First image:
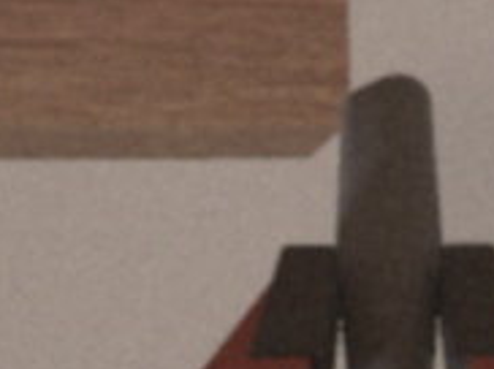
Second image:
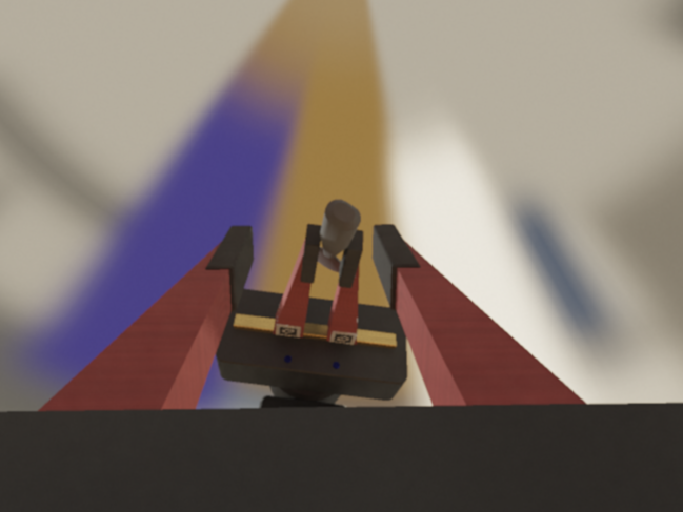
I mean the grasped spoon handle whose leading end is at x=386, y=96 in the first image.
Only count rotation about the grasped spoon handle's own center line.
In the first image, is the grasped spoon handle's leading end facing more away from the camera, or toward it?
Away
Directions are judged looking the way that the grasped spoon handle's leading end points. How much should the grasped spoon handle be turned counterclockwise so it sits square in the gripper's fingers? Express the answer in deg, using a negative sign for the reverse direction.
-27
